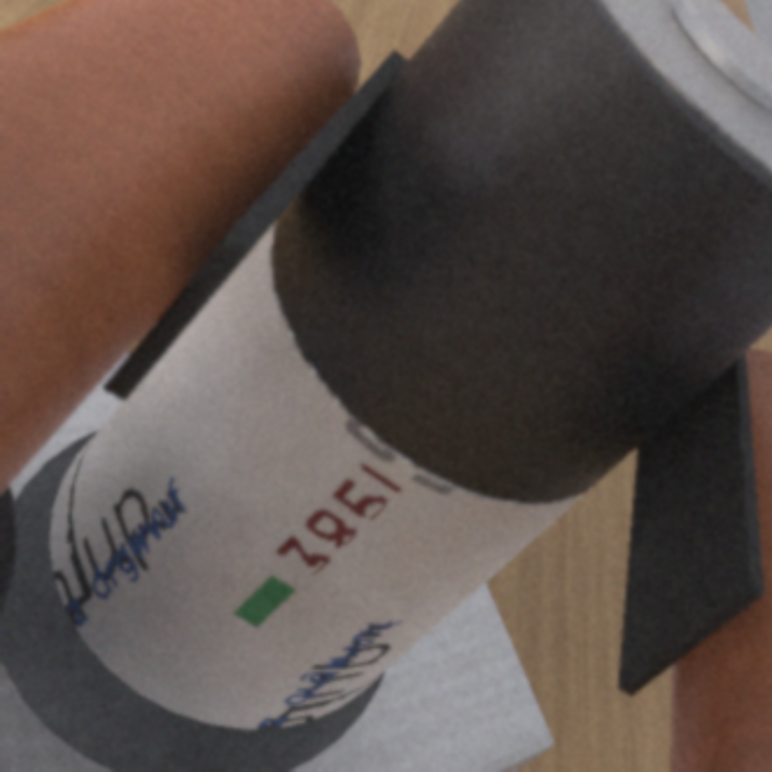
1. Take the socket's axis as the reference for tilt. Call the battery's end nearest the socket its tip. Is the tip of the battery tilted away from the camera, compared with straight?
No

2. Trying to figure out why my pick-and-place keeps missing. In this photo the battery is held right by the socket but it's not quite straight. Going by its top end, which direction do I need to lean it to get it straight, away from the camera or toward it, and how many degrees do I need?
Toward the camera, 3°

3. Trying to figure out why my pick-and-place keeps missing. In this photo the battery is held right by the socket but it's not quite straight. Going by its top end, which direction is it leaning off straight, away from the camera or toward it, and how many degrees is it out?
Away from the camera, 3°

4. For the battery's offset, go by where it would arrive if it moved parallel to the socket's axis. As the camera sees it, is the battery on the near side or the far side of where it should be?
the far side

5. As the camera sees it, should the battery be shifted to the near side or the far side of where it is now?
the near side

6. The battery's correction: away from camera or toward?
Toward the camera.
